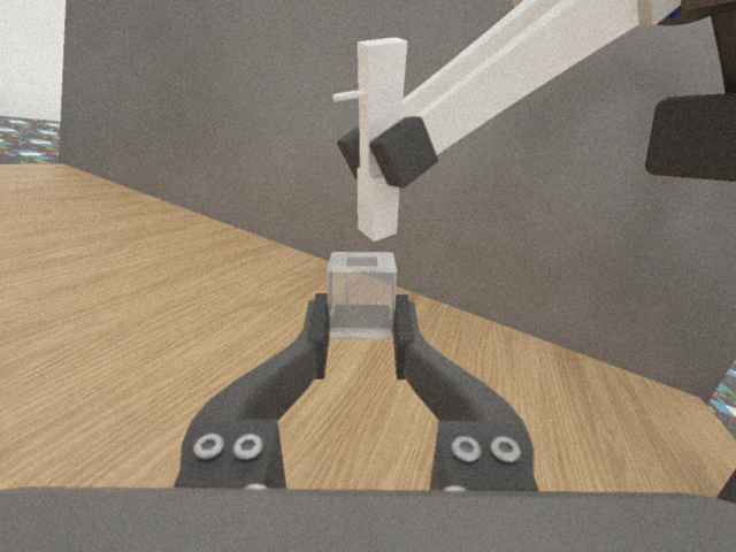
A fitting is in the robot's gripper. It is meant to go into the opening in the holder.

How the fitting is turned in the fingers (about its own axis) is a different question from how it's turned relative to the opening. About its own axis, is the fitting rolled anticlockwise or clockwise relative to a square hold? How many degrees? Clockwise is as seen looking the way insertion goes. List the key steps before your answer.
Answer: Across its tip, its midline runs from (366, 235) to (387, 227)
Square in the fingers, that would run from (366, 235) to (388, 227)
So it's rolled about 1° anticlockwise
=> 1° anticlockwise
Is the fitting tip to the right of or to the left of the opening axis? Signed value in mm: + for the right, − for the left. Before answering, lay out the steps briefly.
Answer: Tip at (377, 231), opening at (362, 261)
Gap along the axis ≈ 10.0 mm
Pushed straight in, it lands at (376, 259)
Its miss has a component of 14.5 px to the right
Scale that way ≈ 2.92 px/mm
Offset = 14.5 / 2.92 = 5.0 mm
=> 5.0
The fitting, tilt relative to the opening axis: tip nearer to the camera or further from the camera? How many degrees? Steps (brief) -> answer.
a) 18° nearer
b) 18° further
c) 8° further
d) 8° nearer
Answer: If it were straight, the fitting would be seen about 76° from end-on
It's seen about 58° from end-on
Its tail end leans 76 - 58 = 18° nearer to the camera, so its tip points further from the camera
=> b
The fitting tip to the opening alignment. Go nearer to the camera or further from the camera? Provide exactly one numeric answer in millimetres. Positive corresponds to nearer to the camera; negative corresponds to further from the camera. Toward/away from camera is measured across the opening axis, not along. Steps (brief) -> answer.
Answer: Tip at (377, 231), opening at (362, 261)
Gap along the axis ≈ 10.0 mm
Pushed straight in, it lands at (376, 259)
Its miss has a component of 2.0 px further from the camera
Scale that way ≈ 0.87 px/mm
Offset = 2.0 / 0.87 = 2.3 mm
=> 2.3
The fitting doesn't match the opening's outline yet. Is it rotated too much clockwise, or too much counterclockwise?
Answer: It's rotated too much counterclockwise.
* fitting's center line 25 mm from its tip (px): (379, 161)
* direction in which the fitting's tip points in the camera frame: [-0.01, 0.79, 0.62]
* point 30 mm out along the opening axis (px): (362, 171)
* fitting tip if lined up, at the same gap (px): (362, 232)
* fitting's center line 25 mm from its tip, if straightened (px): (378, 154)
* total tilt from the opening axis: 19°
